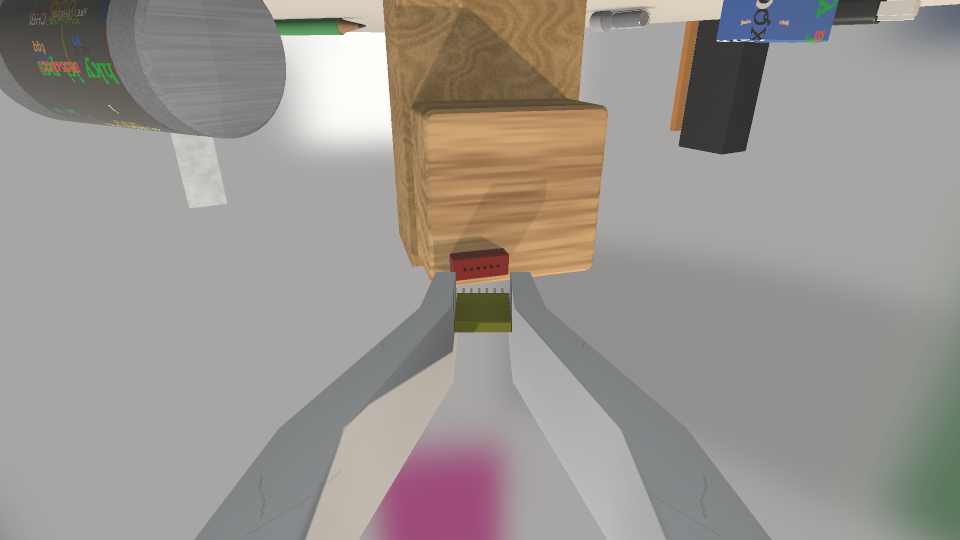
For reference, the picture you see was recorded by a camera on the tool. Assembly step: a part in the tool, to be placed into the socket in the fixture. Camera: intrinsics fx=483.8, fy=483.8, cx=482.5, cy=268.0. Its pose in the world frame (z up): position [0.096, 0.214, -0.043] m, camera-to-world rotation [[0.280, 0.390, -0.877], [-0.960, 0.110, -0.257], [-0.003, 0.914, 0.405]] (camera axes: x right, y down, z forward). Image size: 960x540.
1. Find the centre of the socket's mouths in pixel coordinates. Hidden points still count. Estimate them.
x=481, y=267
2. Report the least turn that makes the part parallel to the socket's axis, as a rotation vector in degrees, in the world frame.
[0, -1, -16]
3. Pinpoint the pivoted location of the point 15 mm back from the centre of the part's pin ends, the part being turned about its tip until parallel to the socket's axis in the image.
x=496, y=310
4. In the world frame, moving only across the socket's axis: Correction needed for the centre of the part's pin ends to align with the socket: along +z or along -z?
+z
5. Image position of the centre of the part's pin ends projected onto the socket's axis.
x=499, y=292
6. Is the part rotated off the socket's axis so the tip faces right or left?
right
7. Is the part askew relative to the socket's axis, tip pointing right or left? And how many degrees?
right, 16.3 deg
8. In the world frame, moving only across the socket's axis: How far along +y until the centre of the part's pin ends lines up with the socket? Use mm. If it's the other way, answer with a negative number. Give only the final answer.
-5.7
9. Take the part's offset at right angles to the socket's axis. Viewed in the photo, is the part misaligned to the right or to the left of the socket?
Left
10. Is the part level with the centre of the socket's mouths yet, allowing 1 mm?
no
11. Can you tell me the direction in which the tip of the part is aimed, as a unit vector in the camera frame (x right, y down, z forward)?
[0.00, -0.38, 0.92]
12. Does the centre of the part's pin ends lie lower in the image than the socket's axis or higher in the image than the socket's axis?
higher
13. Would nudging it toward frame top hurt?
Yes
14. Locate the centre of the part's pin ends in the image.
x=483, y=289
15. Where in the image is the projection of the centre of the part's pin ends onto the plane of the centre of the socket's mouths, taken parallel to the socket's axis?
x=466, y=264
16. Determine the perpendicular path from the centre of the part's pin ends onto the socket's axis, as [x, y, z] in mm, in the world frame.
[0.0, -5.7, 1.9]
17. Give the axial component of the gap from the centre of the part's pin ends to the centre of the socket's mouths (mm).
21.1 mm
